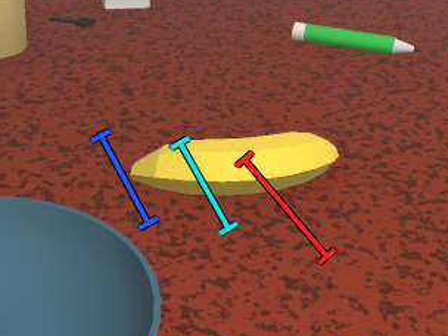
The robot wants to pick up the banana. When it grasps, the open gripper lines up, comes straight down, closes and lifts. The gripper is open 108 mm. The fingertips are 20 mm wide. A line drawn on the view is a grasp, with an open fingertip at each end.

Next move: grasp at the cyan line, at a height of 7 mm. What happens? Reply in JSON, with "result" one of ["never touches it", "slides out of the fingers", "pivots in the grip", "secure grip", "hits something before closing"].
{"result": "secure grip"}
